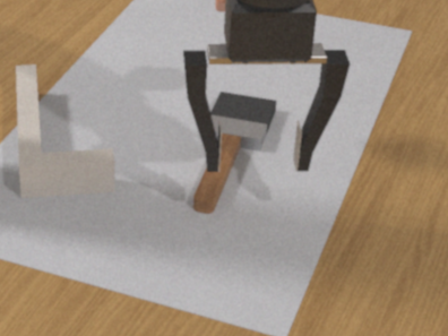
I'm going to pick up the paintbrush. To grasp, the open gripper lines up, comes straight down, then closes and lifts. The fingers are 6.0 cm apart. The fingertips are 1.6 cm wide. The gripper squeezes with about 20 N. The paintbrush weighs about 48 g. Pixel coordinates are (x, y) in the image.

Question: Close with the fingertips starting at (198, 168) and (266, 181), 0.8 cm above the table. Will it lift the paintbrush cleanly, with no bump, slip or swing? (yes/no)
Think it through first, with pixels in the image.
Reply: Way in: clear.
The fingers overlap it by 0.4 cm from their tips.
Width at the pads: 2.0 cm
Once gripped, the pads press on it head-on.
Weight: about 48 g
Center of mass: (231, 138), 5.6 cm horizontally from the middle of where it's gripped
The pads can hold that.
Answer: yes
